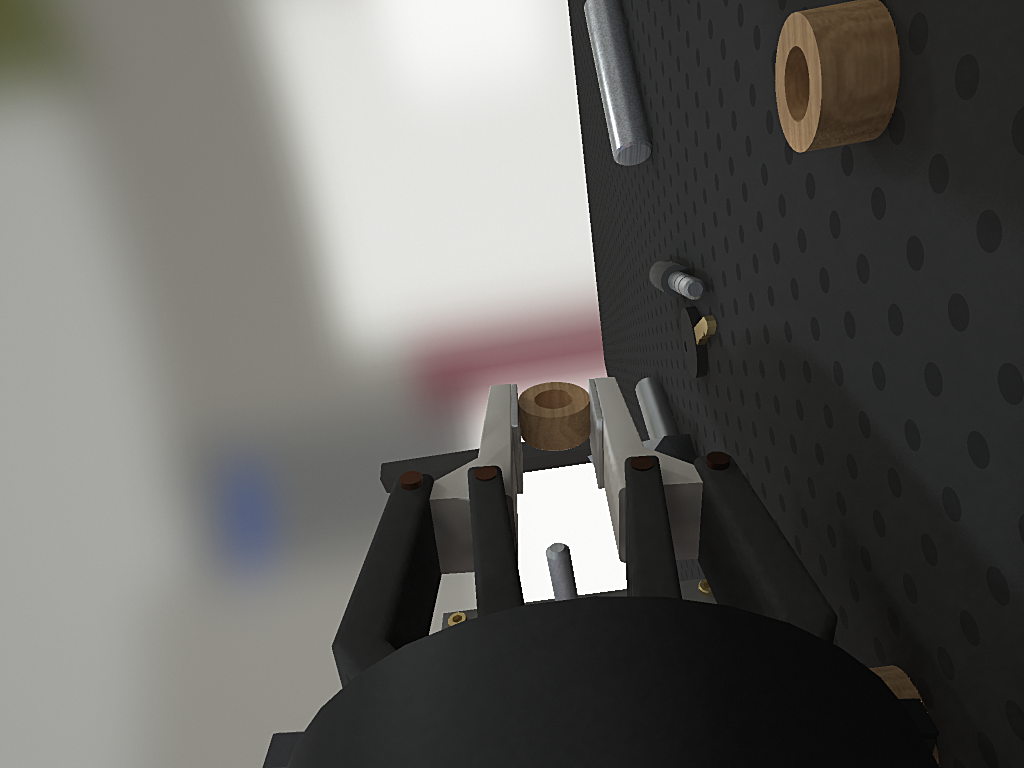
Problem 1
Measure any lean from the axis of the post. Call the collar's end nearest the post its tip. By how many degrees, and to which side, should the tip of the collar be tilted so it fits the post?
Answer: 6° to the right
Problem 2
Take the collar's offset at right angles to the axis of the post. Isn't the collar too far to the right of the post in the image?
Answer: Yes
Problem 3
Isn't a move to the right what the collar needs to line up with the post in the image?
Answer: No
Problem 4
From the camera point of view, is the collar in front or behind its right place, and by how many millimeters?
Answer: Behind, 1 mm
